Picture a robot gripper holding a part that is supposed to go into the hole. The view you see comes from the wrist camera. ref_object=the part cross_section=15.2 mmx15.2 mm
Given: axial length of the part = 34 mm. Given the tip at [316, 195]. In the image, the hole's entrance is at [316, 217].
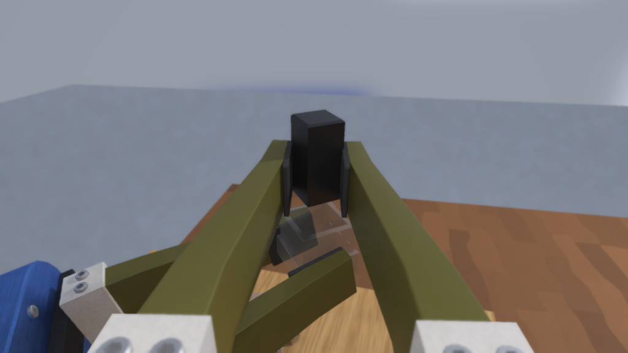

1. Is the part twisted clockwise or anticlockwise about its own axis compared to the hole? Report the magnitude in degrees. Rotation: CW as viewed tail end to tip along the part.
0°

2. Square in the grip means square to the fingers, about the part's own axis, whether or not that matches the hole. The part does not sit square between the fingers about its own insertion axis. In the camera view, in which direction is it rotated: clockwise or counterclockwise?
Counterclockwise

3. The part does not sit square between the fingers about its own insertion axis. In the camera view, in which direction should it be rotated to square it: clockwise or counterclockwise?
Clockwise

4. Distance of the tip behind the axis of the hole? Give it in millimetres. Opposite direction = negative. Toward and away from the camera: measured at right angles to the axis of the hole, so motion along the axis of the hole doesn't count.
0.8

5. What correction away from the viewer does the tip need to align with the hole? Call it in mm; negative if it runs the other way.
-0.8

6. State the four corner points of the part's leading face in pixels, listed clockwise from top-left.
[294, 191], [322, 185], [338, 199], [308, 207]

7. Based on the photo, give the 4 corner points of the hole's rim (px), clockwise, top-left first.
[286, 211], [325, 202], [348, 224], [305, 236]

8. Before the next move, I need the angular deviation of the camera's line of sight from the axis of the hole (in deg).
56

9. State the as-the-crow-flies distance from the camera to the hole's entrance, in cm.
15.7 cm

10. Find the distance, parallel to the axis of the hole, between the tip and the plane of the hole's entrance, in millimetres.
10.6 mm

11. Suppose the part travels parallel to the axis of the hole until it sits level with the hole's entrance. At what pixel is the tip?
[315, 216]
